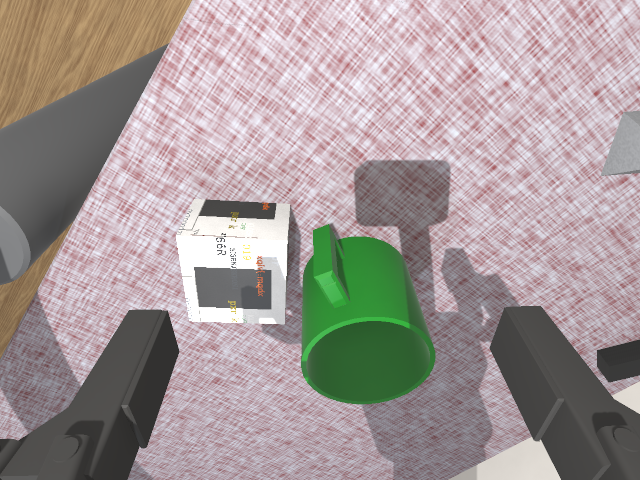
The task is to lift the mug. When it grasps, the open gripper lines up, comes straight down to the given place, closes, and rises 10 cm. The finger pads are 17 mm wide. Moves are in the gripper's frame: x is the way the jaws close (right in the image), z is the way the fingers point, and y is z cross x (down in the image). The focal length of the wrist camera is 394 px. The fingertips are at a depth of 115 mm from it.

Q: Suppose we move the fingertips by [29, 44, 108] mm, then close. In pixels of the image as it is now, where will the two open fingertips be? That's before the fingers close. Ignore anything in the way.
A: [292, 243] and [452, 242]

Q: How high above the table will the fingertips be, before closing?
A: 60 mm

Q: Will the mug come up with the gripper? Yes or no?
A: No

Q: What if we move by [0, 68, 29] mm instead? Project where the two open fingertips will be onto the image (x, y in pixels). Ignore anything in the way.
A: [222, 389] and [431, 386]

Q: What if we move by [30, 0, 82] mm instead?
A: [290, 197] and [491, 196]
